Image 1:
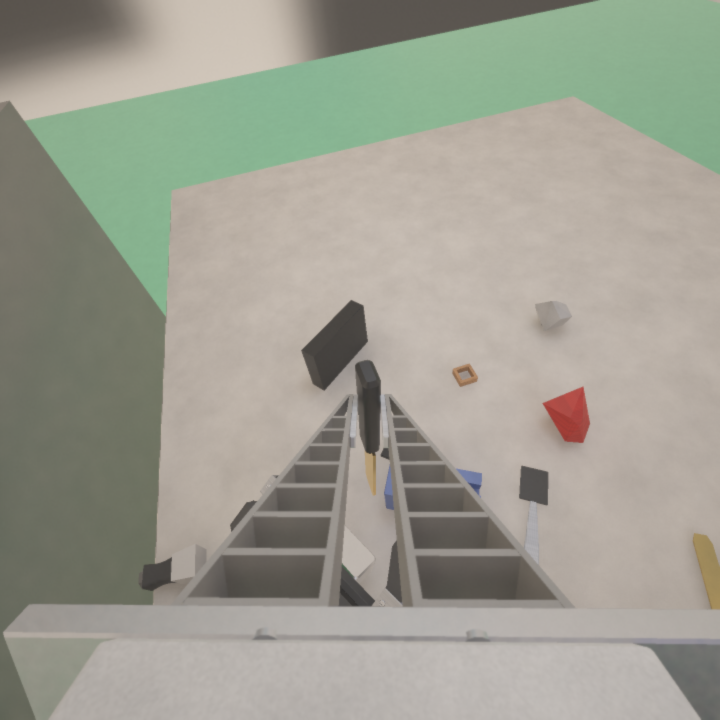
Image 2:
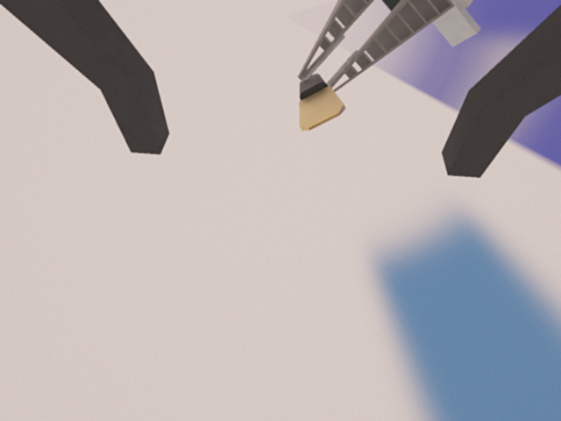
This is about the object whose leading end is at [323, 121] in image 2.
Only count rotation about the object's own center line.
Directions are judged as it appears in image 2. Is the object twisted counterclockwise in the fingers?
no
